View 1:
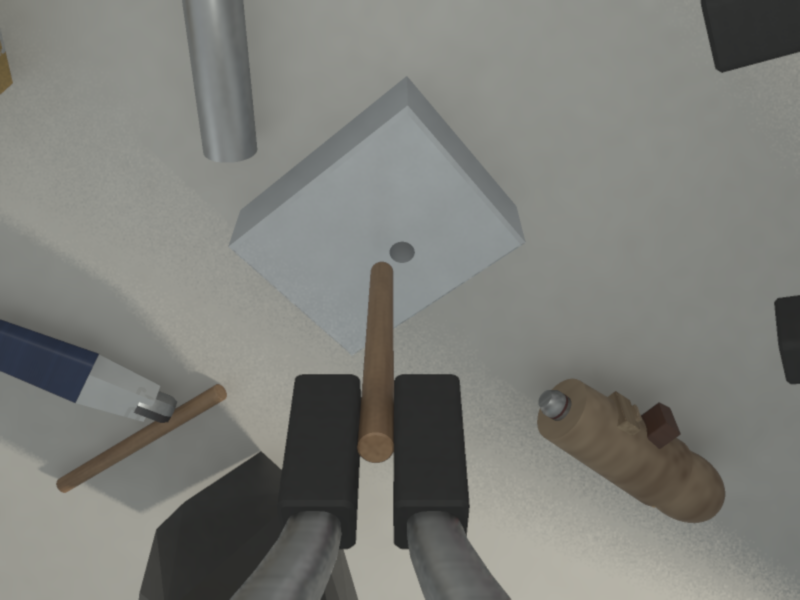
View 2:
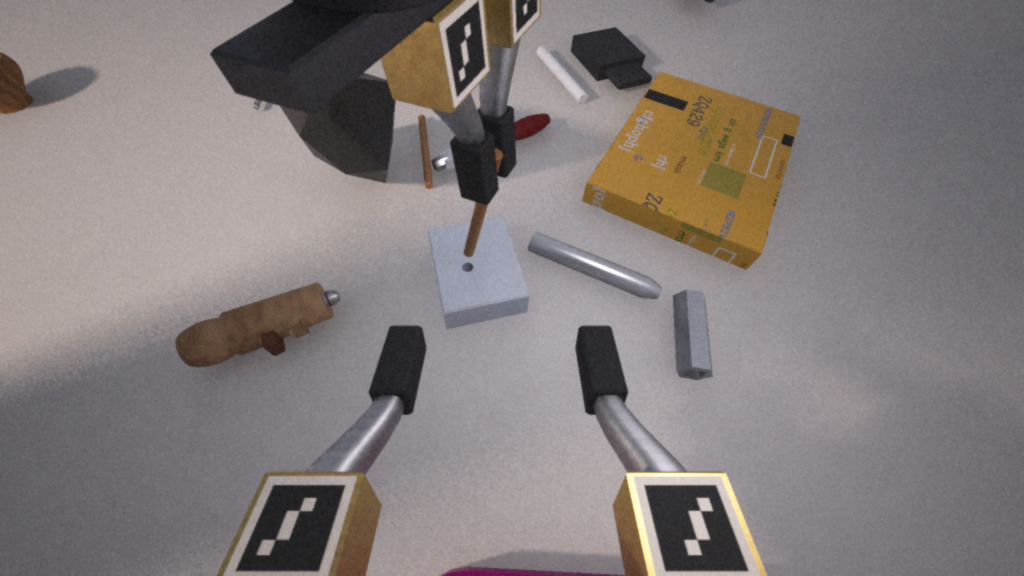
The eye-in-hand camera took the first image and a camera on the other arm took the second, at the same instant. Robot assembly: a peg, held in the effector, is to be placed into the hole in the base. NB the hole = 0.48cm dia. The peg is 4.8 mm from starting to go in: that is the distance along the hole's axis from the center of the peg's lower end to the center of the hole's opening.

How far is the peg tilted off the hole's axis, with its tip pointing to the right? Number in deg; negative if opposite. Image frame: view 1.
0
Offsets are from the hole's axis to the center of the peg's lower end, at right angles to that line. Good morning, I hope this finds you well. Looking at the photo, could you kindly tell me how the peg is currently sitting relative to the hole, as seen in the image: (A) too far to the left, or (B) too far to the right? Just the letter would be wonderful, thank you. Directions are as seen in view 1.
A
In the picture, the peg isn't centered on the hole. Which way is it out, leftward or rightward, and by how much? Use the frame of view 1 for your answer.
Leftward, 3.7 mm
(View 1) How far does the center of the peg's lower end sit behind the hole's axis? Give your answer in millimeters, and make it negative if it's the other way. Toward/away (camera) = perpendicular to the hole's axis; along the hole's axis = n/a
+1.3
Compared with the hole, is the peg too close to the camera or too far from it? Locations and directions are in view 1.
Too far
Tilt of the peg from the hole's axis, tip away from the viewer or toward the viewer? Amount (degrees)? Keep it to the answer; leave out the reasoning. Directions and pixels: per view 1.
13 degrees away
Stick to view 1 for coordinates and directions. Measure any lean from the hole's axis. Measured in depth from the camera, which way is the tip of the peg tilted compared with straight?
Away from the camera
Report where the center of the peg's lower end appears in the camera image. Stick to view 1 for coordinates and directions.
(381, 271)
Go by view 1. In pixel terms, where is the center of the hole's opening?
(402, 252)
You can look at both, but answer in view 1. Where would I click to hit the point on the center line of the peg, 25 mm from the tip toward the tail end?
(379, 329)
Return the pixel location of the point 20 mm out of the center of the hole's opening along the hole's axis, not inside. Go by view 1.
(402, 316)
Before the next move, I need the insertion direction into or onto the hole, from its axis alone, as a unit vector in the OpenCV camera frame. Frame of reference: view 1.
[0.00, -0.59, 0.81]
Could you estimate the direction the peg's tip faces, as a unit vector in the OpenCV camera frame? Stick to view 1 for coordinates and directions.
[-0.01, -0.39, 0.92]
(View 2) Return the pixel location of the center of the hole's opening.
(467, 267)
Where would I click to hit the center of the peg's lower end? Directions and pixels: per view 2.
(468, 252)
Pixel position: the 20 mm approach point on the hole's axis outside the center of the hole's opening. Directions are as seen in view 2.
(463, 237)
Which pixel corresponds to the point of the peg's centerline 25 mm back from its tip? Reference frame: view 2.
(477, 218)
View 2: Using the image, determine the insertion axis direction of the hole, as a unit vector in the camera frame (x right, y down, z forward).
[-0.03, 0.52, 0.86]
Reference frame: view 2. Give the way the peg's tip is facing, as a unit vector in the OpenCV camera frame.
[-0.23, 0.41, 0.88]
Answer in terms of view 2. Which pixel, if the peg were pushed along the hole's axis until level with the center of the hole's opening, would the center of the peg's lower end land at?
(469, 259)
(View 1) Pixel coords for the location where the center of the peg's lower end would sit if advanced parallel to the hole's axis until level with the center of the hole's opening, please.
(382, 257)
